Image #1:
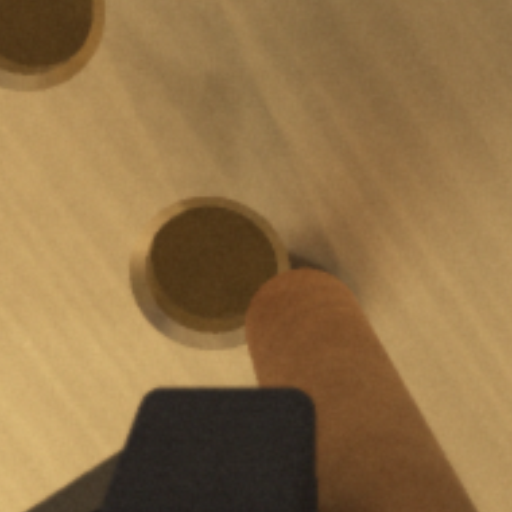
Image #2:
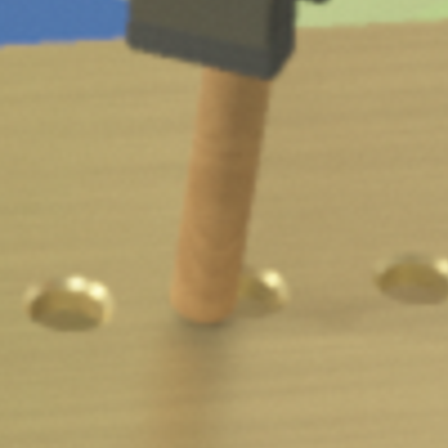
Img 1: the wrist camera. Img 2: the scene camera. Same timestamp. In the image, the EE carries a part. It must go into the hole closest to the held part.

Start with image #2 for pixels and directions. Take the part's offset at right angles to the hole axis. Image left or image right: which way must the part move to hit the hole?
Image right

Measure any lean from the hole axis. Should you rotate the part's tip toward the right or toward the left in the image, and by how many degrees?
Toward the right, 3°

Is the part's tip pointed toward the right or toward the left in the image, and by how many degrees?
Toward the left, 3°

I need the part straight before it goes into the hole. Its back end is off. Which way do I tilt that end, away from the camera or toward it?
Away from the camera.

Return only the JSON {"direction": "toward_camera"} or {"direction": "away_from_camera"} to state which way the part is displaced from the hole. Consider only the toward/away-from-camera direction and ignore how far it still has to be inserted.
{"direction": "toward_camera"}

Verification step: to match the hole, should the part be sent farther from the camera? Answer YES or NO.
YES

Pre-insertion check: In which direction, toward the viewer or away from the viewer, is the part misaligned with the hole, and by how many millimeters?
Toward the viewer, 6 mm
